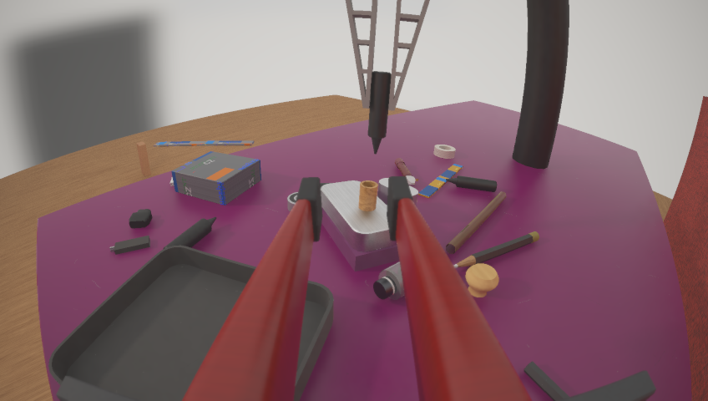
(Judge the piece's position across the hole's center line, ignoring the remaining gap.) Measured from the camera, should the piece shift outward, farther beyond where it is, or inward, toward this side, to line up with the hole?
Inward

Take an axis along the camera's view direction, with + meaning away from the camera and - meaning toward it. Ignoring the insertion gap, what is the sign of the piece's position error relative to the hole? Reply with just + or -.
+

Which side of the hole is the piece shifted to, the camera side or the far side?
The far side, 11.5 mm.

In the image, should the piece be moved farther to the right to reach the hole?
No

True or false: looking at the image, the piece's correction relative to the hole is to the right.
False

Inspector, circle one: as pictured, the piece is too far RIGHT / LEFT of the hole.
Right
